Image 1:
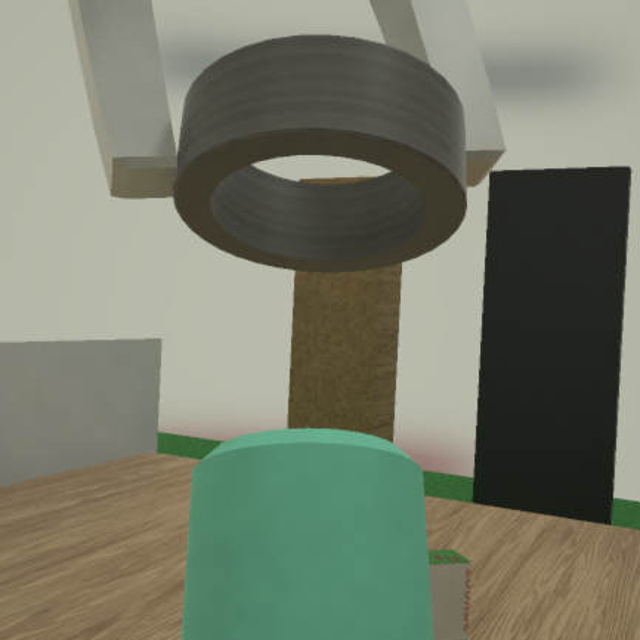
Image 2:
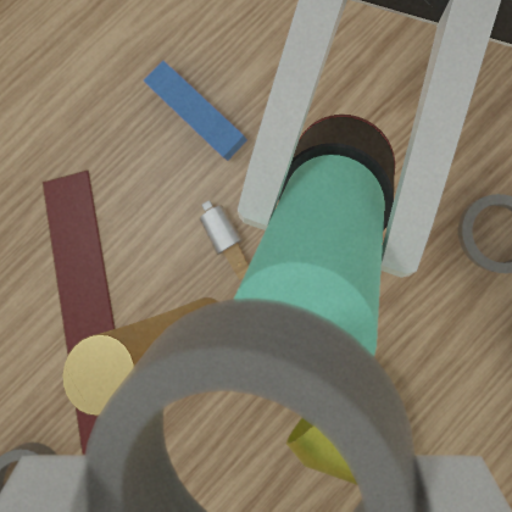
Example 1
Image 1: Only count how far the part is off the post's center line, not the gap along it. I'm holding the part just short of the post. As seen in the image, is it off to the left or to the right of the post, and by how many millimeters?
To the right, 1 mm
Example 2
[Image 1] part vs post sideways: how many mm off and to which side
1 mm, right
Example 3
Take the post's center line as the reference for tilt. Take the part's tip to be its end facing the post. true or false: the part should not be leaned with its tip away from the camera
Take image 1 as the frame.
true
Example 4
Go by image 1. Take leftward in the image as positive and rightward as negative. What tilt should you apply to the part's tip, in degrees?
-3°
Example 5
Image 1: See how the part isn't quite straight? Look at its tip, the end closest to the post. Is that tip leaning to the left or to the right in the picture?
Left
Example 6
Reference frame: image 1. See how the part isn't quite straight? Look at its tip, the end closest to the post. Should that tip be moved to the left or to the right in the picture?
Right
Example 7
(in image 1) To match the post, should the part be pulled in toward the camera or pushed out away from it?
Pushed out
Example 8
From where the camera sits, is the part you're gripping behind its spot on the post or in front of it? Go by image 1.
In front
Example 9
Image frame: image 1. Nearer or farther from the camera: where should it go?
farther
